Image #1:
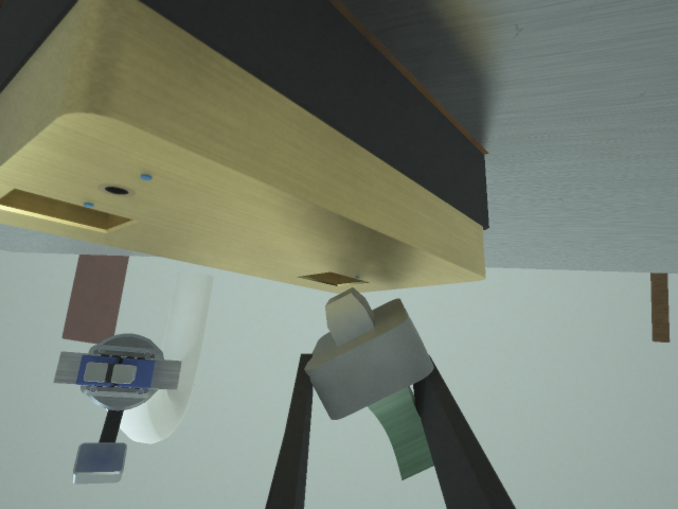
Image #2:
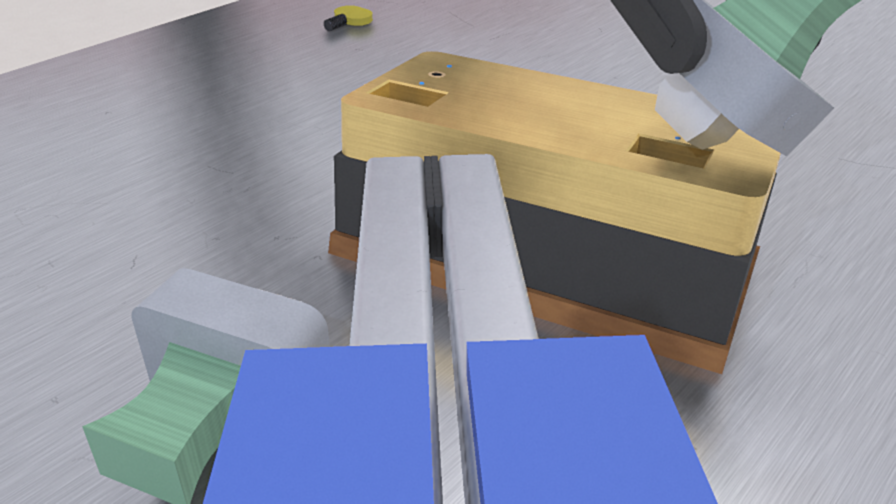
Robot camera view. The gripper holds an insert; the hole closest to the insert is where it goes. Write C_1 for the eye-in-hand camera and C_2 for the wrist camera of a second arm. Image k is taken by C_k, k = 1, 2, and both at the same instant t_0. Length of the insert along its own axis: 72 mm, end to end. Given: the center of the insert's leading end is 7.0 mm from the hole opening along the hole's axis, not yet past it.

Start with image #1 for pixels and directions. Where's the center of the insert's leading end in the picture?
(339, 296)

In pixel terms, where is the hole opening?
(334, 279)

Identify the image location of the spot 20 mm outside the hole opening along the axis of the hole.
(333, 328)

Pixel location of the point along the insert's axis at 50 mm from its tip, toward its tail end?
(395, 402)

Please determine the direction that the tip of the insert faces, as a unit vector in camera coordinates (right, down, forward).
[-0.47, -0.88, -0.01]

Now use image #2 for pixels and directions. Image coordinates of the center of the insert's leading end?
(678, 129)

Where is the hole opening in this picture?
(670, 150)

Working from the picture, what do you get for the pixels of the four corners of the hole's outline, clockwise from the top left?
(640, 134), (712, 149), (703, 167), (627, 150)

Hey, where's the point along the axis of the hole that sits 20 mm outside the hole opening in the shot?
(681, 94)

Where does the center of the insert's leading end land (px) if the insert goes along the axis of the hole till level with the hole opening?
(674, 148)

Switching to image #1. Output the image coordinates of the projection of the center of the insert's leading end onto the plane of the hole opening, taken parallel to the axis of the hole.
(339, 279)

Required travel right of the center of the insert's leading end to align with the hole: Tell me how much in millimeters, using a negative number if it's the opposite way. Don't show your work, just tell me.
-2.4

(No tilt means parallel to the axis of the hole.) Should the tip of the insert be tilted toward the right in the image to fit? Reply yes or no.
yes

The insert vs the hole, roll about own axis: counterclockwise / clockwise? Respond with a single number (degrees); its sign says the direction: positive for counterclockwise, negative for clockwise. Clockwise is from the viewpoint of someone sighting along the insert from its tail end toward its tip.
-31

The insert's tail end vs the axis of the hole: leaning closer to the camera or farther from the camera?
Farther

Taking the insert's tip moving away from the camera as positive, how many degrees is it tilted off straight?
-15°

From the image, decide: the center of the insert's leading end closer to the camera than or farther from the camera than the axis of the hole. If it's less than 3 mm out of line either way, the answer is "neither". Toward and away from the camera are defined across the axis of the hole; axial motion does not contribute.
neither

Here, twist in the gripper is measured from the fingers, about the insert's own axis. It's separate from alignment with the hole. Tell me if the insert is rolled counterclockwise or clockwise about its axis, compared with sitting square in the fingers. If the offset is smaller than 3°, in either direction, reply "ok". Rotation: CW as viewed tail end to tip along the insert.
Counterclockwise

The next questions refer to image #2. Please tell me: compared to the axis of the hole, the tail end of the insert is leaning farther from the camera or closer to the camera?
Farther

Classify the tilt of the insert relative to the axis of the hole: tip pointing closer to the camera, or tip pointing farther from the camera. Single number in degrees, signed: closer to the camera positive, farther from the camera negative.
11
